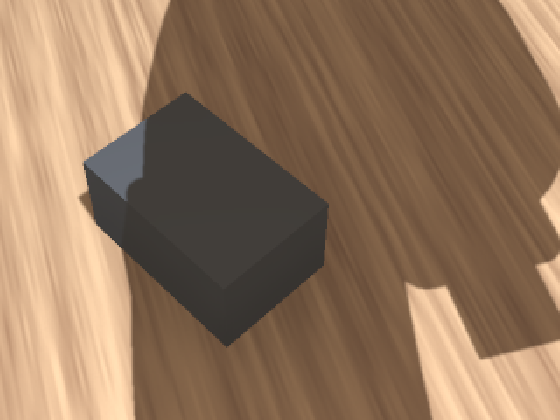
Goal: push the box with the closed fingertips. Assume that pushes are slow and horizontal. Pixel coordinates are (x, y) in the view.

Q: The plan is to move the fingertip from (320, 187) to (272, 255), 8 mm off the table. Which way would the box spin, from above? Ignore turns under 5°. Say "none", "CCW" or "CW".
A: CW

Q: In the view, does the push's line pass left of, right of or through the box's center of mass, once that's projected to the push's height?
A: Right of it

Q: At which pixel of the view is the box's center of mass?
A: (205, 214)

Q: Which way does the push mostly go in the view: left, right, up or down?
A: down
